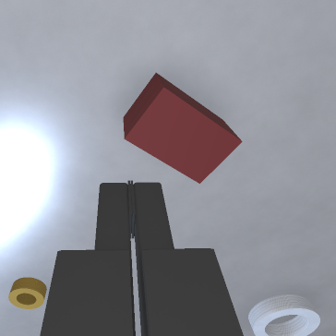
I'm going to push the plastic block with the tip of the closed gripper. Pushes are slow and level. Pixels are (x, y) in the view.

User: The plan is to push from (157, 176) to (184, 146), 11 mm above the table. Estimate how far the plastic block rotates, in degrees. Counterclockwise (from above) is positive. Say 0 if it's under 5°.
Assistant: 25
